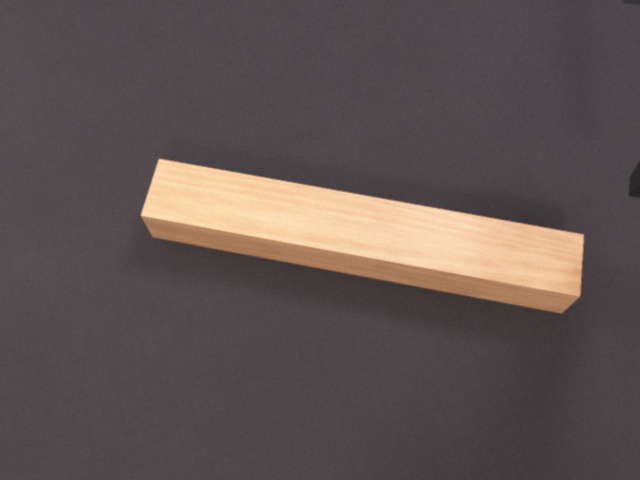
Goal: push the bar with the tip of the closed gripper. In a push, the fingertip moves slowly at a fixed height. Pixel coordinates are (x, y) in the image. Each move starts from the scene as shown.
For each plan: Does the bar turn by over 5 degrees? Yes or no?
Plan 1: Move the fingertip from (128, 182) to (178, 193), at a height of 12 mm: No
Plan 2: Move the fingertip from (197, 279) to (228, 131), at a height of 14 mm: Yes
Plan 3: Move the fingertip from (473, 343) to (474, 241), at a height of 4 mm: Yes
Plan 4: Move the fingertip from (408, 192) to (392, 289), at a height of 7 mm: Yes
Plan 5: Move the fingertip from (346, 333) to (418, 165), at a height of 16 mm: Yes
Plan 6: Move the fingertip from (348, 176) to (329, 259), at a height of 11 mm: Yes
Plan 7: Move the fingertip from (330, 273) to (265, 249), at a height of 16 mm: No
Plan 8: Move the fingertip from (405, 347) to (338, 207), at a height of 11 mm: No
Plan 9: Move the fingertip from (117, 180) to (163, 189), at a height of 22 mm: No
